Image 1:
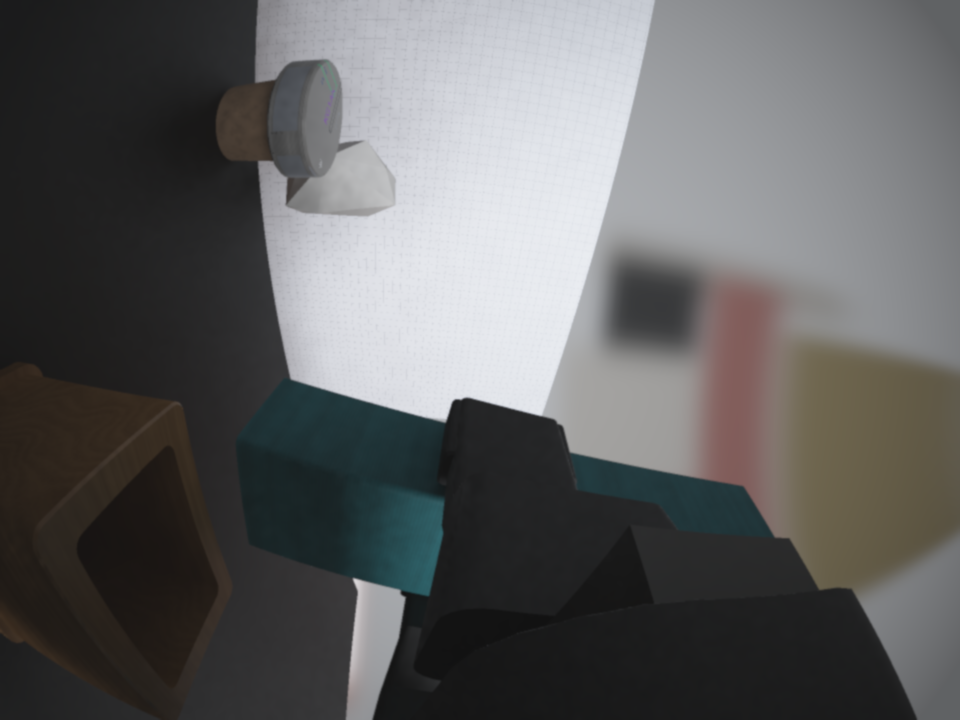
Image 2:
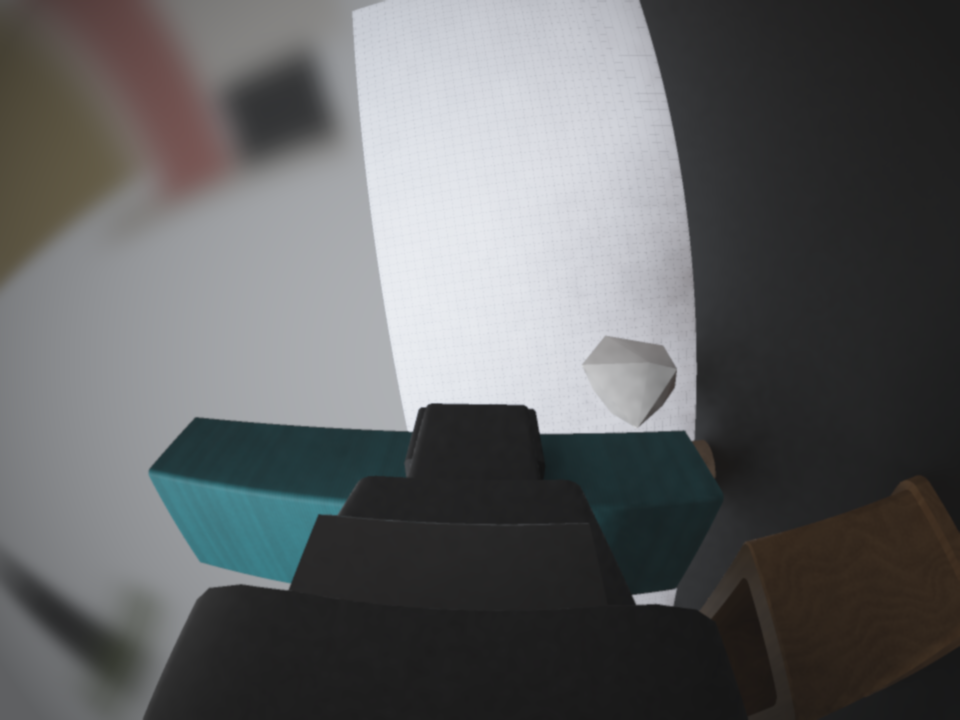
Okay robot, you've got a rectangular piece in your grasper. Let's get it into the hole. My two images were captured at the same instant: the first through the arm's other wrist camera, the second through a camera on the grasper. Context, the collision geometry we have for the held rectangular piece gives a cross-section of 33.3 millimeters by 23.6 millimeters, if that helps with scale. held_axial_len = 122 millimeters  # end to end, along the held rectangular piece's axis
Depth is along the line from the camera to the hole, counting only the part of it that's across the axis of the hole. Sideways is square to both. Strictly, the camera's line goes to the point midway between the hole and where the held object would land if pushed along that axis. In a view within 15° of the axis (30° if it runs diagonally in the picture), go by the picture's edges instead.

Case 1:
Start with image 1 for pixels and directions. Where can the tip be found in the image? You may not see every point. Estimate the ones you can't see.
(264, 464)
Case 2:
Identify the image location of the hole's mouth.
(163, 575)
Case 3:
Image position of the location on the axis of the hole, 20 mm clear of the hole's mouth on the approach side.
(277, 606)
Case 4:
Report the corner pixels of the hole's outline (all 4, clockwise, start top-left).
(171, 440), (220, 589), (173, 692), (71, 545)
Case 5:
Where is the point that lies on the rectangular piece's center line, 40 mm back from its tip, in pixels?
(438, 514)
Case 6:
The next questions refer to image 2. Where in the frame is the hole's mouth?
(730, 662)
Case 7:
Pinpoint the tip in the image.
(681, 512)
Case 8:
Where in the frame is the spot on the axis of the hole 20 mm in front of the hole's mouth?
(634, 682)
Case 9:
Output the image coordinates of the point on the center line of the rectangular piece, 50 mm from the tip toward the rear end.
(468, 521)
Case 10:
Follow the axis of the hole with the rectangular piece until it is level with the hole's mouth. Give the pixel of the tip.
(695, 510)
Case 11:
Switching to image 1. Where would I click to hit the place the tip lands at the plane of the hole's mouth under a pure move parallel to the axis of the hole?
(250, 461)
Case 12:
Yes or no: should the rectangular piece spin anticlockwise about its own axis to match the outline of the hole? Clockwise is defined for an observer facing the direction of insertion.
No
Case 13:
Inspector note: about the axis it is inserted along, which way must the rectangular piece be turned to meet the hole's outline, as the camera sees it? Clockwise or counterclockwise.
clockwise
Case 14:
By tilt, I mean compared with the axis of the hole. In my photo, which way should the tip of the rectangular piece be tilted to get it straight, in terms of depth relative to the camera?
Away from the camera
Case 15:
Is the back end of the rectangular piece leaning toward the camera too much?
No
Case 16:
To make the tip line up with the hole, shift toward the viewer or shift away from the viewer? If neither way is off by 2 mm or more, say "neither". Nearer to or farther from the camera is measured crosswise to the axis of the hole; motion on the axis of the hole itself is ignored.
Toward
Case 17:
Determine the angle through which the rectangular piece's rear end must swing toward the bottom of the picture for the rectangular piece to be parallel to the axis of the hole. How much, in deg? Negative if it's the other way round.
-9.0
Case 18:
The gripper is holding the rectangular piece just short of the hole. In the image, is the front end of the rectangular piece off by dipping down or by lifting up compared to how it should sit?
up
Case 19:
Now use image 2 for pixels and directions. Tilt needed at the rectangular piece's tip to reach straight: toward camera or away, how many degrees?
Toward, 10.3°
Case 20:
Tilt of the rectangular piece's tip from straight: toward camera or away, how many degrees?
Away, 10.3°
